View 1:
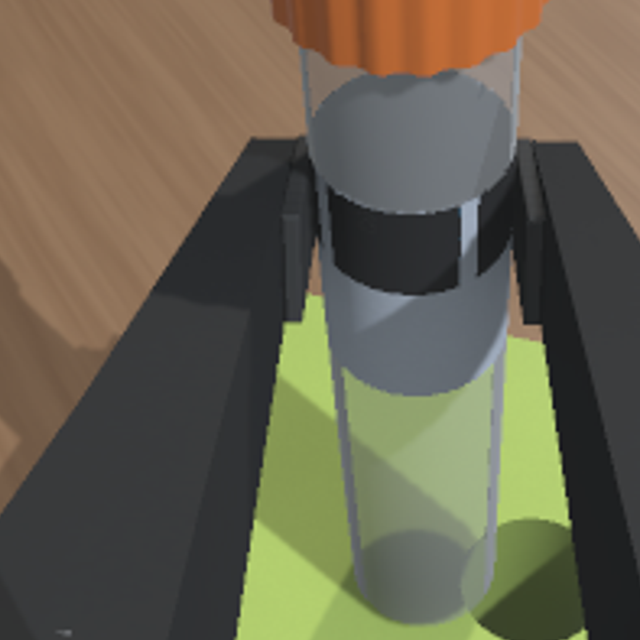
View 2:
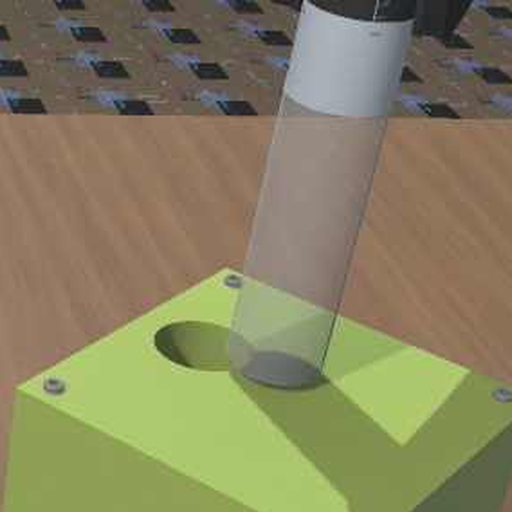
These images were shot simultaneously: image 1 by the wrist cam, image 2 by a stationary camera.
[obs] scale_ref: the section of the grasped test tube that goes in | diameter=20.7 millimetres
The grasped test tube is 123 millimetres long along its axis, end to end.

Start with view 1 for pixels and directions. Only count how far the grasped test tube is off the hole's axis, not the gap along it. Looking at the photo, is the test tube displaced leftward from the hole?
Yes
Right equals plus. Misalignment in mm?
-16.3 mm
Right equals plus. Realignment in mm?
16.3 mm
